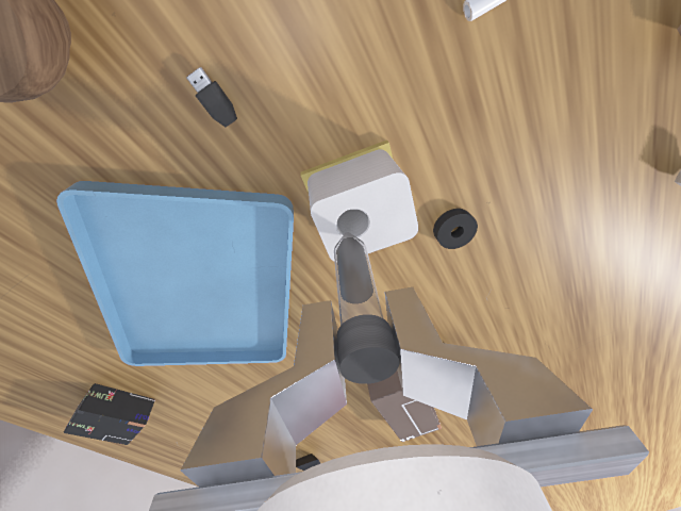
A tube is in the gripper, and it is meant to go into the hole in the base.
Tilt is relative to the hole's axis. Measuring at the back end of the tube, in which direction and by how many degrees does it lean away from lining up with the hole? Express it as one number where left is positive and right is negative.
+3.3°

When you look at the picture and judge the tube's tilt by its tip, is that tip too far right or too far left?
The tip is too far right.

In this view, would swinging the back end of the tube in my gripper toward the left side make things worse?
Yes

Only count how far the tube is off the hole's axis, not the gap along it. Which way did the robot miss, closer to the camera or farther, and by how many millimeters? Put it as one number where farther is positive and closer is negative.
+4.3 mm

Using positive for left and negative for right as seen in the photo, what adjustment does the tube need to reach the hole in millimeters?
-4.0 mm

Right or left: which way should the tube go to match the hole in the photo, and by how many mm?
Right, 4.0 mm

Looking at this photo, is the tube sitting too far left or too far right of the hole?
It's sitting too far left.
